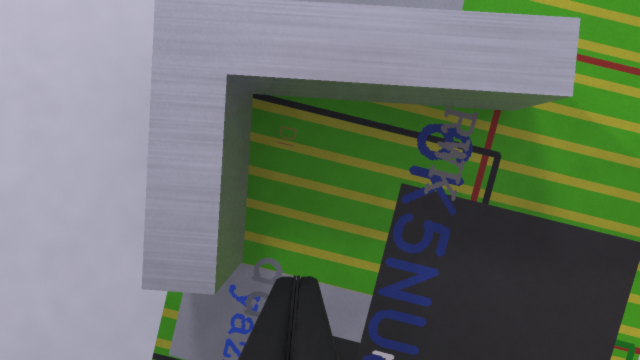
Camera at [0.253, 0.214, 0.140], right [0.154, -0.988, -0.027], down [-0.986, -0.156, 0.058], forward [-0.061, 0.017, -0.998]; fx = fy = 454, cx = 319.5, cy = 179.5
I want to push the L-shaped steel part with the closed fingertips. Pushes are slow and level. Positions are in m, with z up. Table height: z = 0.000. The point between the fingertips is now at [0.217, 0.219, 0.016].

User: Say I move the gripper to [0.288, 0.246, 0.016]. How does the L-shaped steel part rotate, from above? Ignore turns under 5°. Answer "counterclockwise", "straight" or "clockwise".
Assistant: clockwise

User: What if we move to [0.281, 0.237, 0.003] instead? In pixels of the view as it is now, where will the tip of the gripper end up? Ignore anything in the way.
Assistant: [270, 49]
